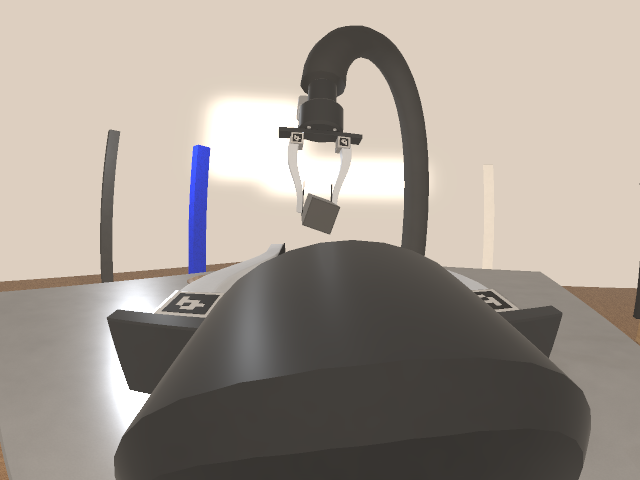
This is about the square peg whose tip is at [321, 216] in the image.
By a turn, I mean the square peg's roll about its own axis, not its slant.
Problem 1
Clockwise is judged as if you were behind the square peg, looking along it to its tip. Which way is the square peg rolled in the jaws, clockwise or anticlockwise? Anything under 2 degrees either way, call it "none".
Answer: Anticlockwise

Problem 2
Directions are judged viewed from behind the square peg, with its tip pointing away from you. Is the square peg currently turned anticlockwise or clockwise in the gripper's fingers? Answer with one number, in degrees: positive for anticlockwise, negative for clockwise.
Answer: +15

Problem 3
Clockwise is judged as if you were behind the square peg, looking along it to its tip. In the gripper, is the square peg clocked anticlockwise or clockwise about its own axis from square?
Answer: Anticlockwise

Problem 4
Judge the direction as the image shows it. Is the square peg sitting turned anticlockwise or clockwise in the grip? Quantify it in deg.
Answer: Clockwise, 15 degrees
